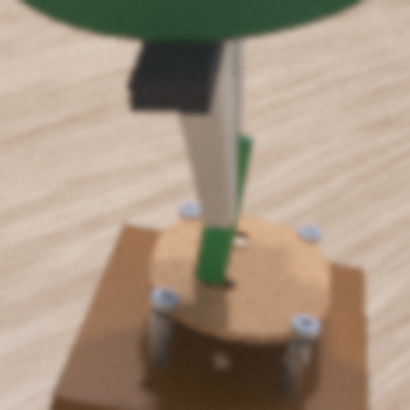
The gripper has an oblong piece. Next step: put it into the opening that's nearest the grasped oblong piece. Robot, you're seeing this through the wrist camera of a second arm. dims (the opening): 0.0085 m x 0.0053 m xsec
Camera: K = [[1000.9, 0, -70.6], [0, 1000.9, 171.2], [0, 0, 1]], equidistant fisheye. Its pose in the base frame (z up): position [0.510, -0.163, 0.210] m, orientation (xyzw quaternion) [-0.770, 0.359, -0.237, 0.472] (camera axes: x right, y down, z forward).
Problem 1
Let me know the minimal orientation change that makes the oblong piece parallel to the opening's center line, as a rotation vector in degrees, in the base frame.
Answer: [-4, 11, 0]
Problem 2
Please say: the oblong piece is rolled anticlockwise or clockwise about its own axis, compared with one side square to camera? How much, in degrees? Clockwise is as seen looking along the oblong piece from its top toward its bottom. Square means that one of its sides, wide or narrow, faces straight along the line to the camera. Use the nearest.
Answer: Can't tell exactly from this view: probably between 9 degrees clockwise and 37 degrees anticlockwise. A closer look or another angle would help.
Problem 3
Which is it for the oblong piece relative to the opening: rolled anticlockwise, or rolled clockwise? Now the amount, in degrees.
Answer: Can't tell exactly from this view: somewhere between 38 degrees clockwise and 7 degrees anticlockwise. A closer look or another angle would help.
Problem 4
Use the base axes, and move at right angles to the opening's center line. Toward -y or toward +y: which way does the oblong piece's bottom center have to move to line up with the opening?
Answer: -y
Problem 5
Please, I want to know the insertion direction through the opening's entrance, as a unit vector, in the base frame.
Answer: [0.00, 0.00, -1.00]
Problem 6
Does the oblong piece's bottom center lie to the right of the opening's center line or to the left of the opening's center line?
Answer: left
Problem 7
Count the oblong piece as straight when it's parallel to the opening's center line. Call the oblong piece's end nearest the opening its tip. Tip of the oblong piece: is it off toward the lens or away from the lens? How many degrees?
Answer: Away from the lens, 12°
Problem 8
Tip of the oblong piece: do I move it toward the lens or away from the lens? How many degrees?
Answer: Toward the lens, 12°
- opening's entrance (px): (218, 282)
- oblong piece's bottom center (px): (209, 275)
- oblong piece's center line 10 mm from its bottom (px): (216, 241)
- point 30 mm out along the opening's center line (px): (241, 158)
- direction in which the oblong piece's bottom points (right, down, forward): [0.04, 0.79, 0.61]
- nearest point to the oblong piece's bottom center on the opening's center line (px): (219, 280)
